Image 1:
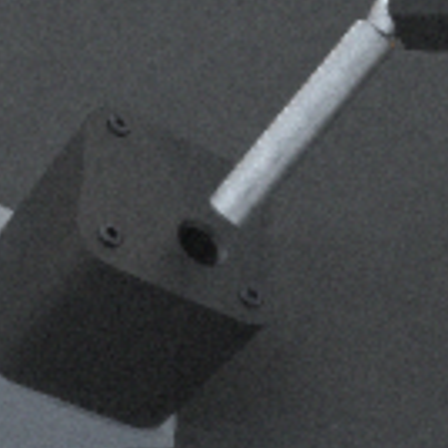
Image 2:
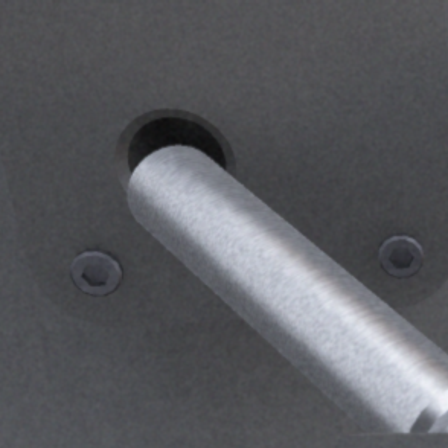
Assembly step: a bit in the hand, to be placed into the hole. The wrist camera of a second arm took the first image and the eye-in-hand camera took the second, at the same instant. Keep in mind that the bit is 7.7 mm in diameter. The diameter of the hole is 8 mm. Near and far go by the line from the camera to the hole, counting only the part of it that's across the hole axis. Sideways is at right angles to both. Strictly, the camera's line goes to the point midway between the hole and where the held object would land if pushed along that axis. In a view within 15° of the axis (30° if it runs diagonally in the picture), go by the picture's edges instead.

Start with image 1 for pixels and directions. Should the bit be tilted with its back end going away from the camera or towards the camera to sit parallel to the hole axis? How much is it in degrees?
34 degrees towards
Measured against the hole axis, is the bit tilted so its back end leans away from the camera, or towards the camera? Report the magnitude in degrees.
34 degrees away
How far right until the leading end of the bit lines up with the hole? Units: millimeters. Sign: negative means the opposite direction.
0.1
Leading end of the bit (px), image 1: (222, 219)
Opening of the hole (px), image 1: (202, 243)
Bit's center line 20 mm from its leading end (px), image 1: (301, 124)
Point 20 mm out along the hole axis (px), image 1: (271, 168)
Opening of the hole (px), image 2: (176, 165)
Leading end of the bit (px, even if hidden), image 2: (169, 186)
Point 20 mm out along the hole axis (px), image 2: (147, 239)
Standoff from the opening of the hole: 6.4 mm
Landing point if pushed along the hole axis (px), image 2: (177, 165)
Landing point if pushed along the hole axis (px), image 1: (201, 242)
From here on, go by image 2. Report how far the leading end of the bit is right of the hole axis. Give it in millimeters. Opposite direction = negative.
0.0
